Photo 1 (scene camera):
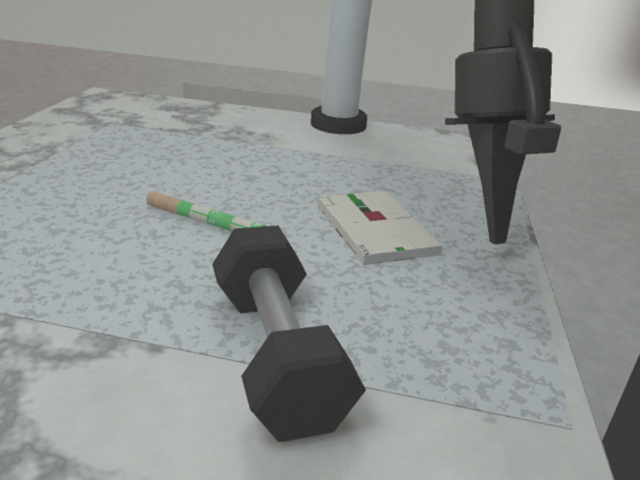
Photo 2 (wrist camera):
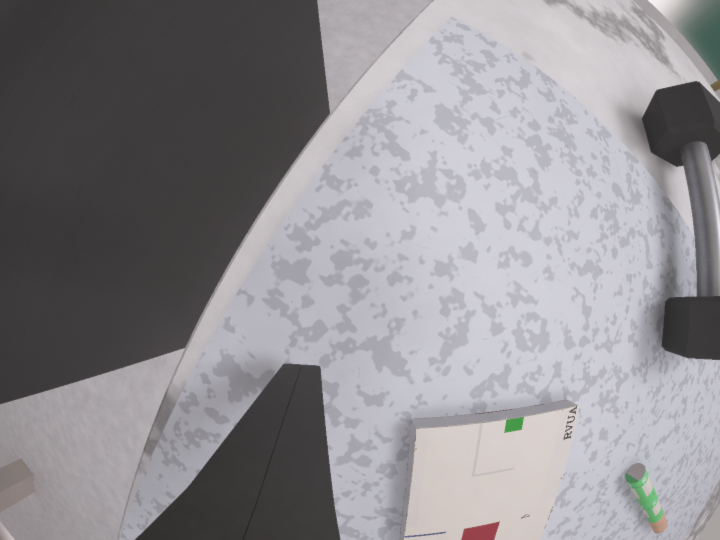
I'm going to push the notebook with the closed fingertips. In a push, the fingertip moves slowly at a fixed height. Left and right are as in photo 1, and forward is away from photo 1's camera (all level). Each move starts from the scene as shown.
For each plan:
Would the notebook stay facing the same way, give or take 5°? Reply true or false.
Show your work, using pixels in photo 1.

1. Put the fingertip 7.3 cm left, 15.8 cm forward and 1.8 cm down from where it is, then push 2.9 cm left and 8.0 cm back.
Center of mass: (375, 224)
Path: (400, 188) to (382, 216)
Looking along the push, its line passes 0.2 cm left of the center of mass.
The fingertip meets that side 50° from head-on, so it slides along it, and the force ends up right of the center of mass.
That turns it counterclockwise.
Answer: false

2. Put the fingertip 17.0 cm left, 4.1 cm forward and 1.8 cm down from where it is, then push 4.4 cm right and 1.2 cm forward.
Center of mass: (375, 224)
Path: (320, 229) to (362, 226)
Looking along the push, its line passes 0.1 cm right of the center of mass.
That leaves almost no lever to turn it.
Answer: true

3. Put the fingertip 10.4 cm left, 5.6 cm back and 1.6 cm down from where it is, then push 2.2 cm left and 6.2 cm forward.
Center of mass: (375, 224)
Path: (394, 282) to (365, 247)
Looking along the push, its line passes 3.2 cm left of the center of mass.
Pushing on the left turns it clockwise.
Answer: false

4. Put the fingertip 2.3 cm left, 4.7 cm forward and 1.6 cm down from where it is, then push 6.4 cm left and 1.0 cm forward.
Center of mass: (375, 224)
Path: (460, 233) to (398, 225)
Looking along the push, its line passes 0.2 cm right of the center of mass.
That leaves almost no lever to turn it.
Answer: true

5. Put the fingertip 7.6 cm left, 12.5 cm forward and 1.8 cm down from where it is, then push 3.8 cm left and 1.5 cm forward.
Center of mass: (375, 224)
Path: (401, 200) to (367, 192)
Looking along the push, its line passes 7.5 cm right of the center of mass.
Pushing on the right turns it counterclockwise.
Answer: false

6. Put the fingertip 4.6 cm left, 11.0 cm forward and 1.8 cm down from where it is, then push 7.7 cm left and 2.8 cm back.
Center of mass: (375, 224)
Path: (428, 208) to (362, 214)
Looking along the push, its line passes 2.6 cm right of the center of mass.
Pushing on the right turns it counterclockwise.
Answer: false
